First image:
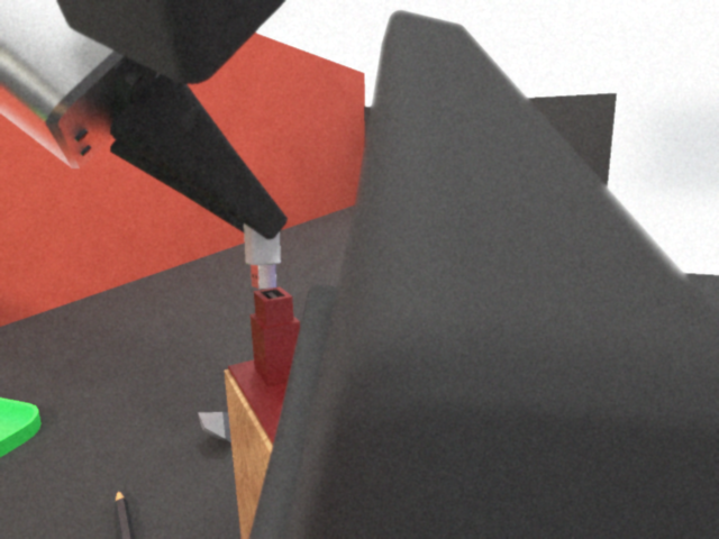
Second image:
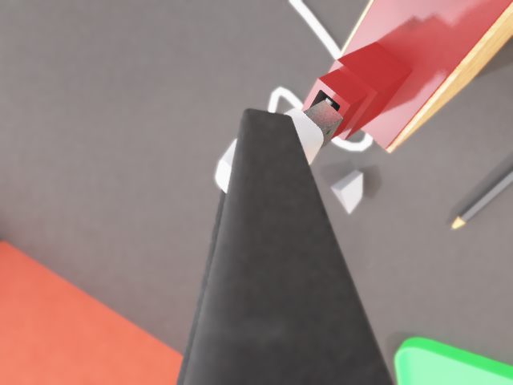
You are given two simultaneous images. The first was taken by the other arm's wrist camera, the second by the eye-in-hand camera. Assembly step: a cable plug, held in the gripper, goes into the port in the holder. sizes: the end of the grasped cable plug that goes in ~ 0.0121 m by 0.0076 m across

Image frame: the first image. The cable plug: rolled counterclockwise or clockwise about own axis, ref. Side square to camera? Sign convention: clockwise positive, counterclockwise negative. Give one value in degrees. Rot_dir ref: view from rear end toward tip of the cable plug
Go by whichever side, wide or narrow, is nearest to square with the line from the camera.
-16
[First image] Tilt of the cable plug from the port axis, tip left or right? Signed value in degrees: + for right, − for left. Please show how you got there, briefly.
Tip at (263, 287)
20 mm back along its center line: (262, 241)
If it were straight, that would be at (260, 242)
The difference has a component of 1.6 px right
At about 2.4 px/mm, that's 1.6 / 2.4 = 0.7 mm
Its rear end leans asin(0.7 / 20) = 2° that way, so its tip points left
Answer: -2
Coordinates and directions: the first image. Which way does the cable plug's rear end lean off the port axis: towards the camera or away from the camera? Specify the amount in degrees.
away, 9 deg
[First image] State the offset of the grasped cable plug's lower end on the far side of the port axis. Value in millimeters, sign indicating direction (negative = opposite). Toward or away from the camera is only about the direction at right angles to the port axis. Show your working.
The first image: tip at (263, 287), port at (272, 293)
The second image: tip at (326, 122), port at (320, 113)
Let g be the gap along the axis, d the offset away from the first image's camera, and s the offset to the right in the first image
s ≈ -3.5 mm
In the first image it looks 3.2 mm out along the axis: 0.95 g + 0.3 d = 3.2
In the second image it looks 0.0 mm out along the axis: 0.6 g + 0.79 d + 0.1 s = 0.0
Solving: g = 4.2 mm, d = -2.8 mm
Answer: -2.8
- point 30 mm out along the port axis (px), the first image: (267, 226)
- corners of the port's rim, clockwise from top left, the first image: (259, 291), (276, 288), (286, 296), (268, 299)
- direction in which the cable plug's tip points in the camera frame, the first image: [0.03, 1.00, 0.07]
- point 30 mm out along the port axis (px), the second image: (257, 151)
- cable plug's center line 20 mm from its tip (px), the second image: (277, 151)
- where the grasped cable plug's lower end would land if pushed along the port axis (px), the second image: (333, 118)
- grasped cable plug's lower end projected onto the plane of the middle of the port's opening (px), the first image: (264, 296)
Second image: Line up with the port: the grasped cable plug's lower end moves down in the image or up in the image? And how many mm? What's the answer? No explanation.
up, 3.2 mm
